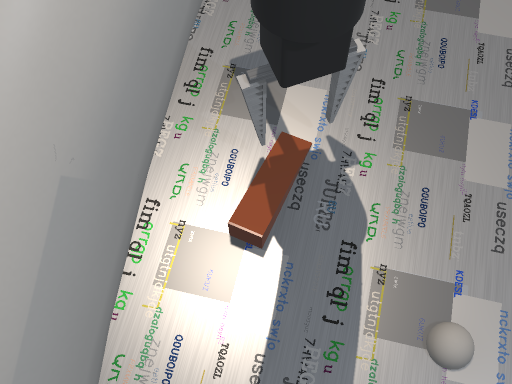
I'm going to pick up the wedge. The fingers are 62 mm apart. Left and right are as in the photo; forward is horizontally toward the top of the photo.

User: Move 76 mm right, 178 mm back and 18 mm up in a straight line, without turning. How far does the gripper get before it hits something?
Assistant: All the way
